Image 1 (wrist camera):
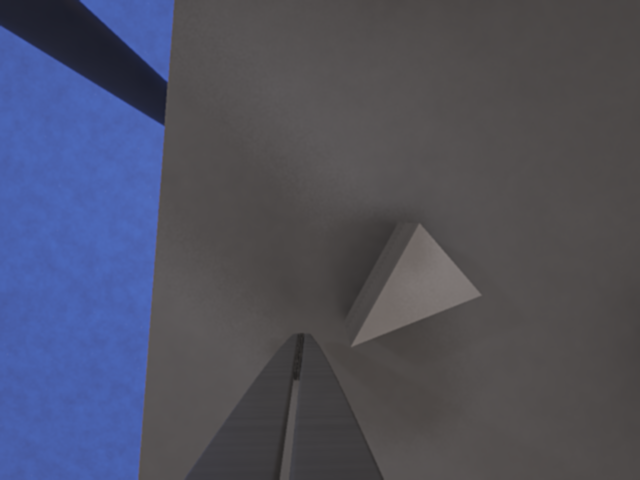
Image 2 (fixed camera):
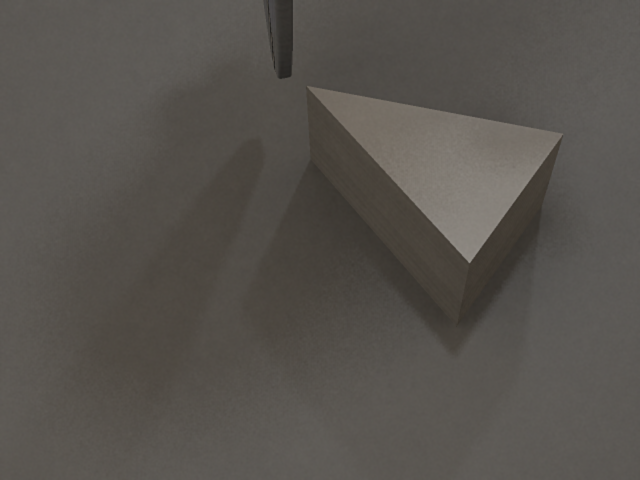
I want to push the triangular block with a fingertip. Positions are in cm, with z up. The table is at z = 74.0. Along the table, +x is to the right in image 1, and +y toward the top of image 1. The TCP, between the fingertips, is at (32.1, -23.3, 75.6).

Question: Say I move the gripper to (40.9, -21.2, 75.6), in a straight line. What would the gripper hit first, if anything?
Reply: The triangular block

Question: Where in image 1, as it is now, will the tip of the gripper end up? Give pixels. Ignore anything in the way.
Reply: (436, 303)
